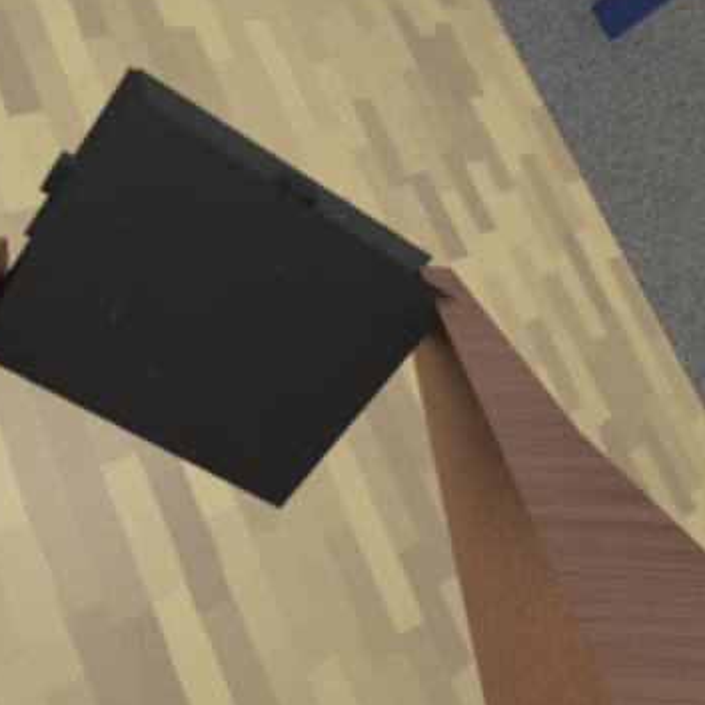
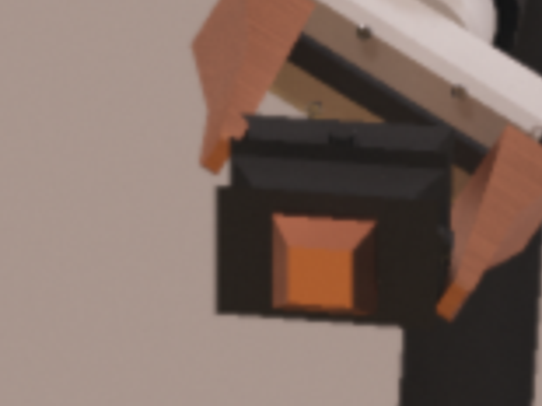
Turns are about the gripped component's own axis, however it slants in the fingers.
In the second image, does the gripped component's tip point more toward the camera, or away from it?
toward
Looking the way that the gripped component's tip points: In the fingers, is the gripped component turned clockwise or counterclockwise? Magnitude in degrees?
clockwise, 29.8 deg
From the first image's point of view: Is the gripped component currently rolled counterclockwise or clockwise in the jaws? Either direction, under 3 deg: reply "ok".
clockwise
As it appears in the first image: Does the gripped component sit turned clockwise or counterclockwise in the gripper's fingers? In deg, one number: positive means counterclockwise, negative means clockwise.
-29.8
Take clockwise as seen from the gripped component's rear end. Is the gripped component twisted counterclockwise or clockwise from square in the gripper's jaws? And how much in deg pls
clockwise, 29.8 deg
